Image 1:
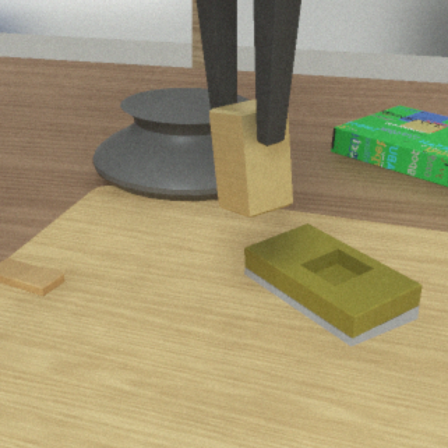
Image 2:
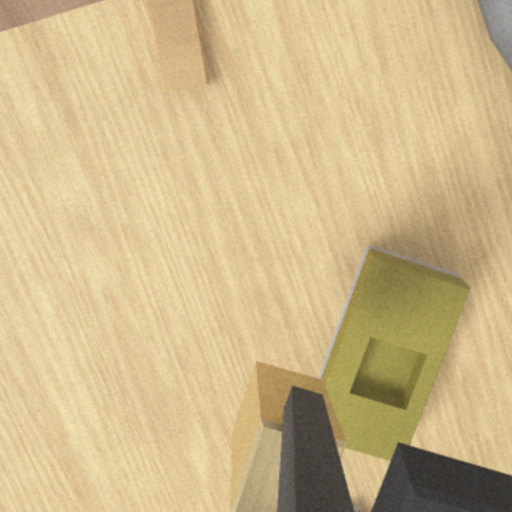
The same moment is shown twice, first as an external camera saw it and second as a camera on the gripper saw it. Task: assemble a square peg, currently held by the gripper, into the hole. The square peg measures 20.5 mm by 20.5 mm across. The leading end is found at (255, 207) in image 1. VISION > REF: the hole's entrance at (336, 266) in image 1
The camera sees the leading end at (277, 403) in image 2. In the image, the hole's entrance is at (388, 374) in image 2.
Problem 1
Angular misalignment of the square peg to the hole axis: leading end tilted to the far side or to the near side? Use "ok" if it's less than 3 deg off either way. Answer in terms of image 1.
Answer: Near side
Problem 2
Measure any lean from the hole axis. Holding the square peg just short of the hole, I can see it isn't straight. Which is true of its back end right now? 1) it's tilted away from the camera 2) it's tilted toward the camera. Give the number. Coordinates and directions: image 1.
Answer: 1
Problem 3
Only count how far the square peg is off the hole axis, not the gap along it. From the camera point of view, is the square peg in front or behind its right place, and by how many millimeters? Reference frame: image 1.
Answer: In front, 27.8 mm
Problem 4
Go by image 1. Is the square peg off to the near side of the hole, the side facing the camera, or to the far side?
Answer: near
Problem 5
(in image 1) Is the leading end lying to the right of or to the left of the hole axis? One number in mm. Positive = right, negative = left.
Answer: -34.2
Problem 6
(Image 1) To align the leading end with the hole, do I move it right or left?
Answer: Right
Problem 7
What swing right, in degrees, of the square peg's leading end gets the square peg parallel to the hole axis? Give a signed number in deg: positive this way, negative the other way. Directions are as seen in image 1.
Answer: -4
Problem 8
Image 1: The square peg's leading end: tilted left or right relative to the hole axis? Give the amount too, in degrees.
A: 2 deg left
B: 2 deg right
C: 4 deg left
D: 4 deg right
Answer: D
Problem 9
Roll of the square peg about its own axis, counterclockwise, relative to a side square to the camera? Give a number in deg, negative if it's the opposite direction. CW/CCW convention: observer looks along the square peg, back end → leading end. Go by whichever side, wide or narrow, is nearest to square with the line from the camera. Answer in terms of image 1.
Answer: +36
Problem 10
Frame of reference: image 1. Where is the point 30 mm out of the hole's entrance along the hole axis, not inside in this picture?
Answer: (340, 205)
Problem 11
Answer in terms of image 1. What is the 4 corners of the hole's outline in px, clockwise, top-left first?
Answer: (299, 264), (338, 248), (374, 268), (335, 286)
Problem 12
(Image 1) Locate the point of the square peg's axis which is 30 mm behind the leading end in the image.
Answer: (249, 128)
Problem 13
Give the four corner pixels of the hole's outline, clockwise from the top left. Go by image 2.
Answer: (370, 337), (427, 354), (406, 410), (349, 393)
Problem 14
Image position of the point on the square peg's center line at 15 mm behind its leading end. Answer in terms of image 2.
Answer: (281, 428)
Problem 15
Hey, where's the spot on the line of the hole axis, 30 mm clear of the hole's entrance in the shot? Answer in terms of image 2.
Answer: (405, 423)
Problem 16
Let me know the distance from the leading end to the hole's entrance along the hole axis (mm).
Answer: 42.5 mm
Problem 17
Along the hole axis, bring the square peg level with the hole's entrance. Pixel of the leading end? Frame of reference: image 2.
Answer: (279, 336)
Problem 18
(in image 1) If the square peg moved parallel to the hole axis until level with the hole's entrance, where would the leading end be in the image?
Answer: (256, 298)
